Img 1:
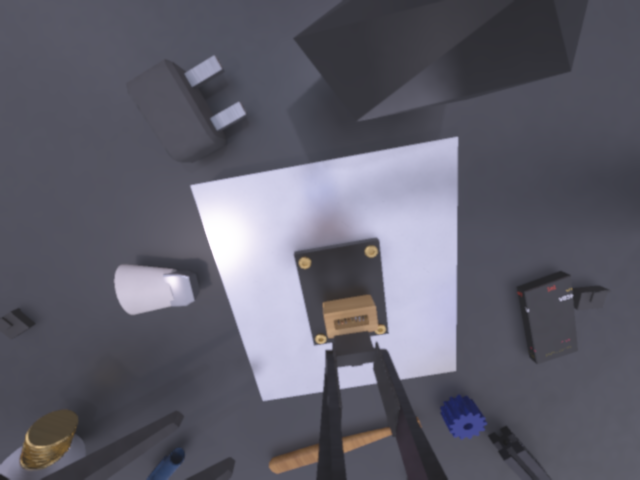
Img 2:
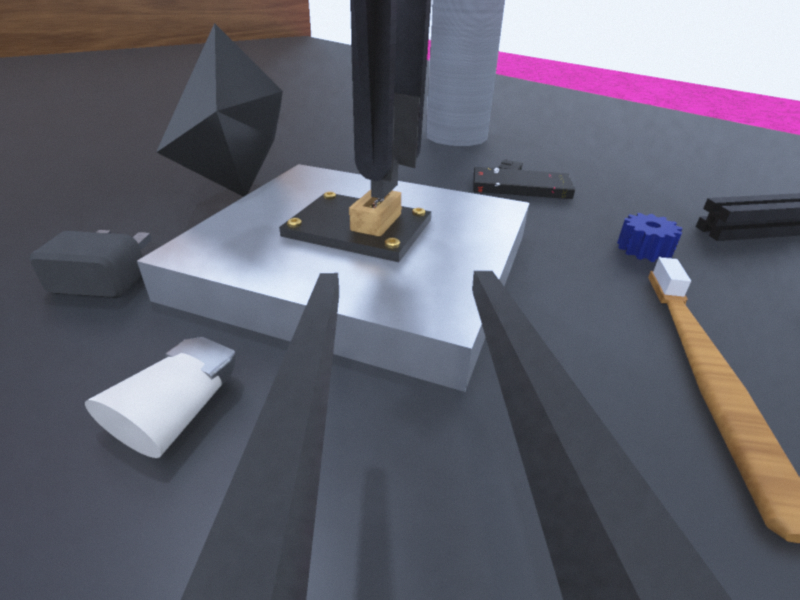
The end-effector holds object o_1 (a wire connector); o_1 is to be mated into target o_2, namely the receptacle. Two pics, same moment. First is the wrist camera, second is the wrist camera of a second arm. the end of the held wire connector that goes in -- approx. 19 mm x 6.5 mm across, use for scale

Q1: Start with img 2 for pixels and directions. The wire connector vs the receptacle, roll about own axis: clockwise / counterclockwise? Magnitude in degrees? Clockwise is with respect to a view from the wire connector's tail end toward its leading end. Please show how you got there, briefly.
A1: Across its leading end, its midline runs from [378, 189] to [390, 192]
Matched to the receptacle, that would run from [378, 190] to [390, 192]
So it's rolled about 1° clockwise
Final answer: Clockwise, 1 degree
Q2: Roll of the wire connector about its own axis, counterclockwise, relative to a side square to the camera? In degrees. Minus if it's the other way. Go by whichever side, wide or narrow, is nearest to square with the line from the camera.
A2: -23
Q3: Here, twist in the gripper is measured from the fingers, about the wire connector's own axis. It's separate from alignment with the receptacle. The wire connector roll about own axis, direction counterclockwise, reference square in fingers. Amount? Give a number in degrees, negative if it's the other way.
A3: +9
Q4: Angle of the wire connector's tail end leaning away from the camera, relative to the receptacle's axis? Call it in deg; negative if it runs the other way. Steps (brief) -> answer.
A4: Leading end at [384, 191]
10 mm back along its center line: [384, 170]
If it were straight, that would be at [384, 170]
The difference has a component of 0.0 px toward the camera
At about 0.76 px/mm, that's 0.0 / 0.76 = 0.0 mm
Its tail end leans asin(0.0 / 10) = 0° that way
Final answer: 0
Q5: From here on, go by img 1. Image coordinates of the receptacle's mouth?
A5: [351, 322]
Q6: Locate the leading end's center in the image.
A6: [351, 337]
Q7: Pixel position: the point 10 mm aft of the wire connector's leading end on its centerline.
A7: [354, 351]
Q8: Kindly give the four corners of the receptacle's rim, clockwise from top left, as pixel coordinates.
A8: [333, 319], [367, 314], [369, 324], [335, 330]
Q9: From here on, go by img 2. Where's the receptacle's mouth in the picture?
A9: [376, 199]
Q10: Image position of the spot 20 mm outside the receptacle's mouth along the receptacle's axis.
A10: [376, 160]
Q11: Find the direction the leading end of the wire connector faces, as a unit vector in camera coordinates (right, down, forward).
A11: [-0.02, 0.81, 0.58]
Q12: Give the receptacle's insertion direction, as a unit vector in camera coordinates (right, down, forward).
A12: [-0.03, 0.82, 0.58]
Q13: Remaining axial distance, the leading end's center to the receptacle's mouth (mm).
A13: 6.0 mm
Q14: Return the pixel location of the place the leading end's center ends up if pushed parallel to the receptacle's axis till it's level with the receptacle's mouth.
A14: [384, 202]
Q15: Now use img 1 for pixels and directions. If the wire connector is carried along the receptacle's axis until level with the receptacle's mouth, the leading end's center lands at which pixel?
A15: [349, 330]
